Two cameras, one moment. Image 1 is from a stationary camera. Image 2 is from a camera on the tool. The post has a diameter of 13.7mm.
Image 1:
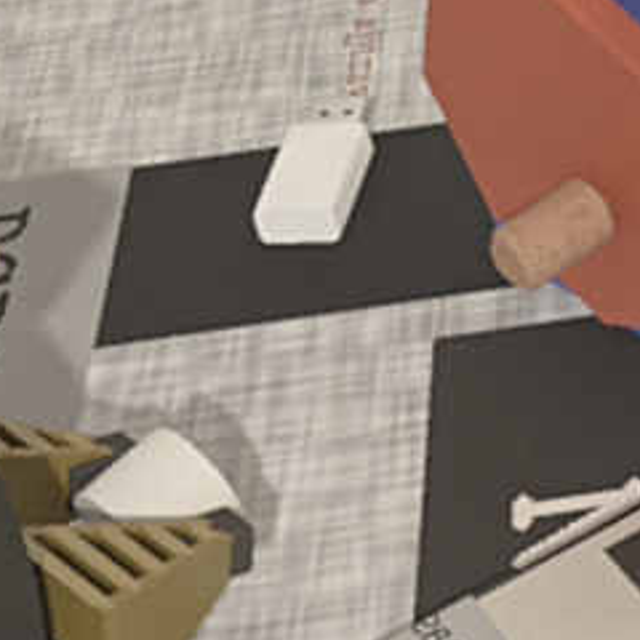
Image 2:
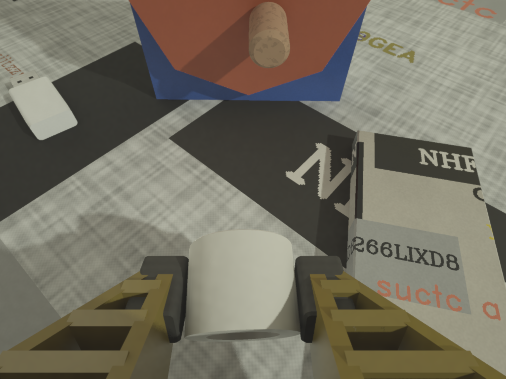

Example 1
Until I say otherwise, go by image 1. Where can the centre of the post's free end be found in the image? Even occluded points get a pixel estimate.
[509, 264]
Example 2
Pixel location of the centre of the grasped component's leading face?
[200, 475]
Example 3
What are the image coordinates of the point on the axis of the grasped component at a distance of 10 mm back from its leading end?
[156, 513]
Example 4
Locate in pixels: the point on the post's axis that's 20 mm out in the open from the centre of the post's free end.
[425, 321]
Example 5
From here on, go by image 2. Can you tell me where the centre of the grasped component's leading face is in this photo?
[240, 248]
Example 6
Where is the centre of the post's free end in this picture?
[269, 52]
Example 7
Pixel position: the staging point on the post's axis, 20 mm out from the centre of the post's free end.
[271, 91]
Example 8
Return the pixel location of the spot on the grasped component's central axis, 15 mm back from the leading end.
[242, 319]
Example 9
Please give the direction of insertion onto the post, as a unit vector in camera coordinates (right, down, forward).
[0.00, -0.81, 0.58]
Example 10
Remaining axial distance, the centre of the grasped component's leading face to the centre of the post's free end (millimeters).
66.6 mm
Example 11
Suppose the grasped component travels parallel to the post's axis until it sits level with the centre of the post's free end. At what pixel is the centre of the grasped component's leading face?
[245, 71]
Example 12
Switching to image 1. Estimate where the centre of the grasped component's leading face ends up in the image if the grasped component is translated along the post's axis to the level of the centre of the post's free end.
[489, 276]
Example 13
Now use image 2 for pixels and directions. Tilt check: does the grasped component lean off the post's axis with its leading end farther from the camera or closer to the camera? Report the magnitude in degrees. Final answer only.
closer, 6.4°
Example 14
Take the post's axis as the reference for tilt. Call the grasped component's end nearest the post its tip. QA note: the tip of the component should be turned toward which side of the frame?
Right
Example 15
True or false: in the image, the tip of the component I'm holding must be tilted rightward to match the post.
True
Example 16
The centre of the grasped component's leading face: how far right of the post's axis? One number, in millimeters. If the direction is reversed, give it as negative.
-8.3
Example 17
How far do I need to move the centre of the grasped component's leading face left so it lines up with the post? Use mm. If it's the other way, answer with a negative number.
-8.3
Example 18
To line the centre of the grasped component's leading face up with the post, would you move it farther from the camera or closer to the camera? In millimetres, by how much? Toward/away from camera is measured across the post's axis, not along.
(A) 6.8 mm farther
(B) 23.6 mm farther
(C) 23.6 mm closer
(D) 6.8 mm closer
D
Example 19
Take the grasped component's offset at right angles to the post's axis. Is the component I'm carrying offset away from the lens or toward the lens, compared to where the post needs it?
It's offset away from the lens.
